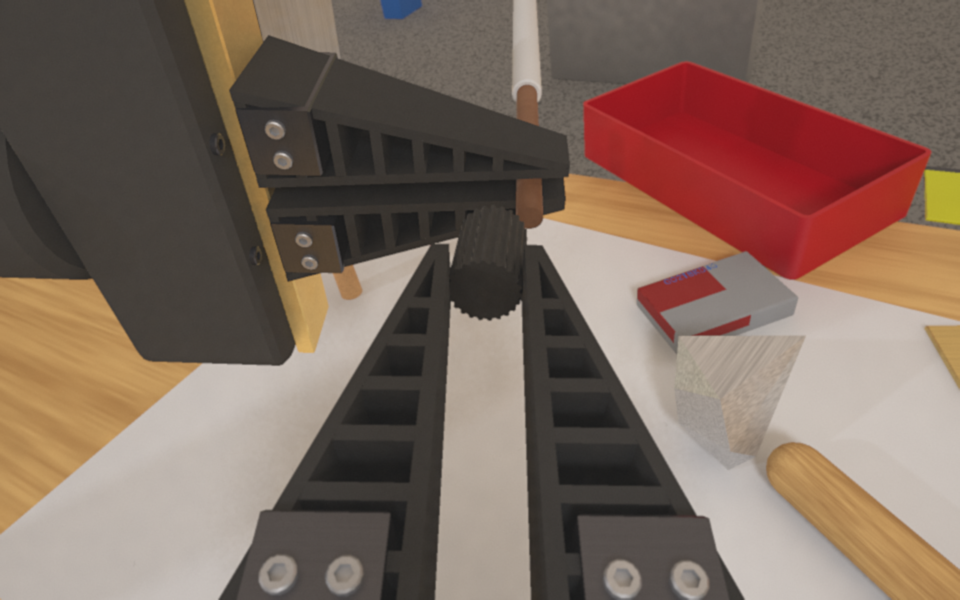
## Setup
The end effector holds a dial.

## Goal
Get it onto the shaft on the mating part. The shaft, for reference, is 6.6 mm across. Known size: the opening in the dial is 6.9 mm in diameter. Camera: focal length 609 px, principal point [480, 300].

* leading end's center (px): [493, 234]
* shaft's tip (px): [529, 218]
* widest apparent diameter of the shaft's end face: 27 px
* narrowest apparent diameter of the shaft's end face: 22 px
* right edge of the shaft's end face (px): [543, 218]
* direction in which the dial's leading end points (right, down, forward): [0.11, -0.63, 0.77]
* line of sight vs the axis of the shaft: 37 degrees
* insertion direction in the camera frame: [0.04, -0.71, 0.71]
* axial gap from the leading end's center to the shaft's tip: 6.8 mm
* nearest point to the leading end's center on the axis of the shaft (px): [530, 235]
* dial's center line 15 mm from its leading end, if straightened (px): [491, 277]
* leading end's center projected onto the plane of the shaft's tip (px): [494, 217]
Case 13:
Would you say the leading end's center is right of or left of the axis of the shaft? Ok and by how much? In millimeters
8.6 mm left
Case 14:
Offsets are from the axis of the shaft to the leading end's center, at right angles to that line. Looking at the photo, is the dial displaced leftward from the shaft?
Yes
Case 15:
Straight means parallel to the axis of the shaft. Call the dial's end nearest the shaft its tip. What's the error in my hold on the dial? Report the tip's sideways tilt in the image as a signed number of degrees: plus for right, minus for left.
4°
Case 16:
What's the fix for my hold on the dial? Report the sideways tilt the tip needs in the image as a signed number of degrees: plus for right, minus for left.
-4°
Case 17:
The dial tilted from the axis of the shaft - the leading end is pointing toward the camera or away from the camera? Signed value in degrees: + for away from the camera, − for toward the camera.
6
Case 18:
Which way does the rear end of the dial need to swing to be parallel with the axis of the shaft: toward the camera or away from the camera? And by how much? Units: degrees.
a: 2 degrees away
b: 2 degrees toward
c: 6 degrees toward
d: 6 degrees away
d
